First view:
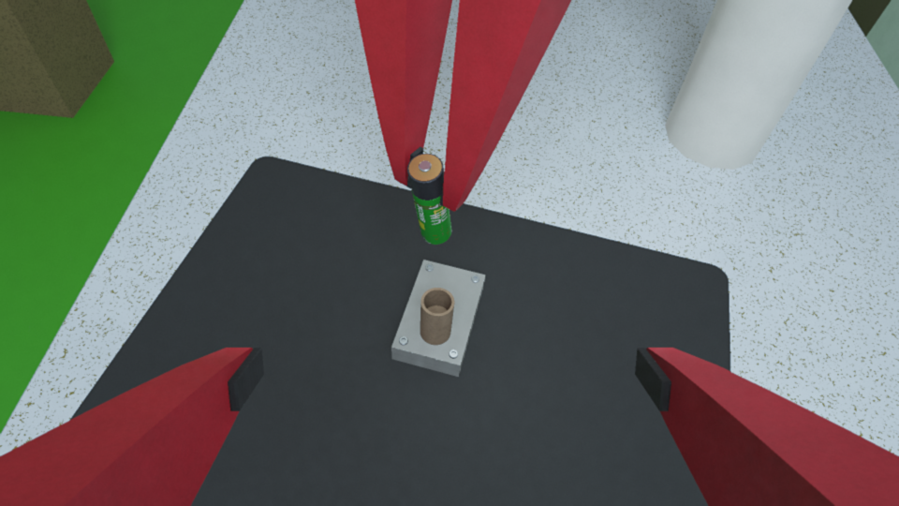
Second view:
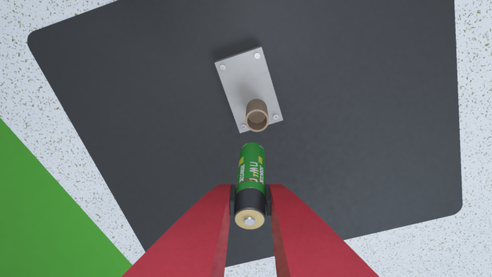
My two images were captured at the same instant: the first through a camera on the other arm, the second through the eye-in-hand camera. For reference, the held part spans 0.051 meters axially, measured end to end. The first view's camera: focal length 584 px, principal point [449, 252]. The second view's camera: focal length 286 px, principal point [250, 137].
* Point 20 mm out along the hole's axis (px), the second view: [257, 129]
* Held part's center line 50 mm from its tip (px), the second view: [249, 219]
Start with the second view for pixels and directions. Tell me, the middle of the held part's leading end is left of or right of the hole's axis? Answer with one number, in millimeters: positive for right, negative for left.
-3.5
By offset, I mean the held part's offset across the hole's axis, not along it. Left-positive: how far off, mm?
3.5 mm
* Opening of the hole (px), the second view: [257, 120]
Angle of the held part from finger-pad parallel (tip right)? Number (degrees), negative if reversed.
1.6
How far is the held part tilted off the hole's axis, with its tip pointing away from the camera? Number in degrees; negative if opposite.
-11.8
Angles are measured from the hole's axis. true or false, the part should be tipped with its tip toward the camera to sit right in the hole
false
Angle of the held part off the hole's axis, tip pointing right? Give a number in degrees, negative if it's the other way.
1.2
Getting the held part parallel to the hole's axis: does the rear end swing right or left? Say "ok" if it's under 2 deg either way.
ok
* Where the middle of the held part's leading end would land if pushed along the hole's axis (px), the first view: [432, 298]
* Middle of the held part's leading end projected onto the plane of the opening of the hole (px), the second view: [252, 120]
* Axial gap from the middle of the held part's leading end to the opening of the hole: 57.3 mm
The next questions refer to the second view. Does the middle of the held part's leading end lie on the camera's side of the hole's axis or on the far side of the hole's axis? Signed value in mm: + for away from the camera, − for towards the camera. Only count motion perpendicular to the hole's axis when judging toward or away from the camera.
0.0
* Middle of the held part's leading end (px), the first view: [436, 231]
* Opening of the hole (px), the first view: [437, 301]
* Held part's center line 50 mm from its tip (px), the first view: [425, 167]
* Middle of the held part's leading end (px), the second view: [252, 152]
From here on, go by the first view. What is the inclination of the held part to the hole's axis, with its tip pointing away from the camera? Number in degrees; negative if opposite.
9.7
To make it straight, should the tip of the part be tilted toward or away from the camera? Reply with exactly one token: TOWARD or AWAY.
TOWARD
